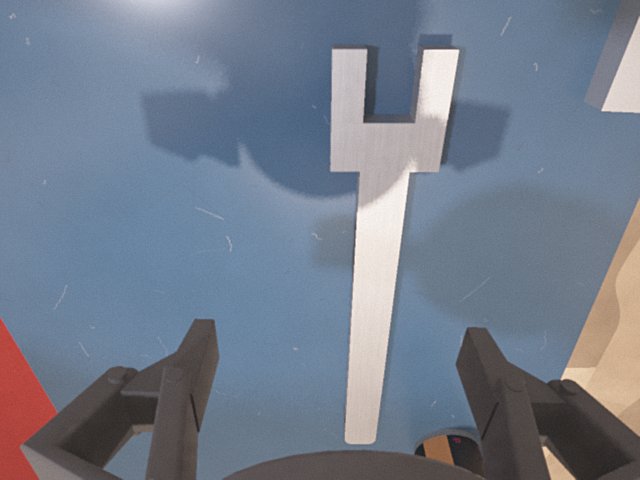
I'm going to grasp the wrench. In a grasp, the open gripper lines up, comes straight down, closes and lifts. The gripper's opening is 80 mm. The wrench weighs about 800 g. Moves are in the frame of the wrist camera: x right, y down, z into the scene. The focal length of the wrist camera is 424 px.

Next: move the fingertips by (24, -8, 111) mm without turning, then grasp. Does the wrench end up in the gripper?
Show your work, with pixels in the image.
Open fingertips: (303, 281) and (438, 286)
Their height above the table: 5 mm
Way in: clear.
The fingers overlap it by 8 mm from their tips.
Width at the pads: 23 mm
Once gripped, the pads press on it head-on.
Weight: about 800 g
Center of mass: (372, 282), 2 mm horizontally from the middle of where it's gripped
The pads can hold that.
Answer: Yes
